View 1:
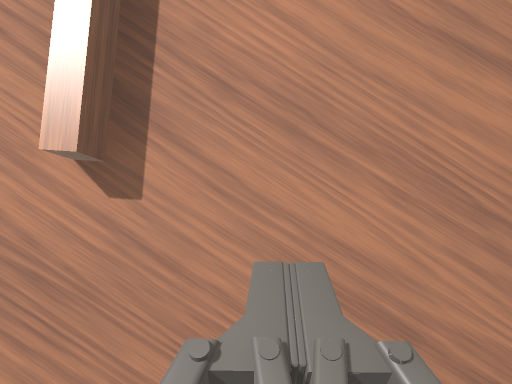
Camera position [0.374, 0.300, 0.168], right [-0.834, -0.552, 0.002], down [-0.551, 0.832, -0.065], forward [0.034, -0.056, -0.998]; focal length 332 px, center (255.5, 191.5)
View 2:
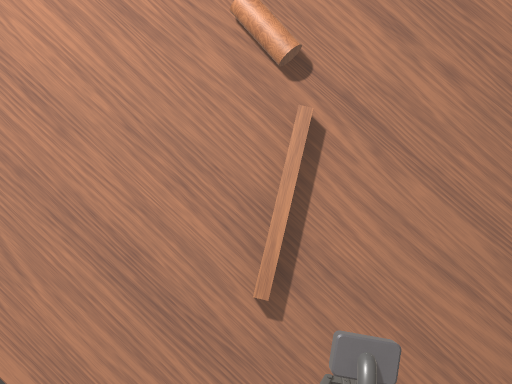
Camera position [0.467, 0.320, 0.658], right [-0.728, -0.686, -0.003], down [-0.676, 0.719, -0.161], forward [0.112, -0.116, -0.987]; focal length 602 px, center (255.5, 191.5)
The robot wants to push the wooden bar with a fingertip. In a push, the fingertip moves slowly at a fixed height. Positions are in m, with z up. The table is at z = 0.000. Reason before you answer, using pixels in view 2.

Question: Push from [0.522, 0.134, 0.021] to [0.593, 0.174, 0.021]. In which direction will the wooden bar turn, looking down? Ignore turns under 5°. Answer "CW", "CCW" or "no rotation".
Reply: Center of mass: [283, 202]
Path: [337, 129] to [265, 112]
Looking along the push, its line passes 0.091 m right of the center of mass.
Pushing on the right turns it counterclockwise.
Answer: CCW
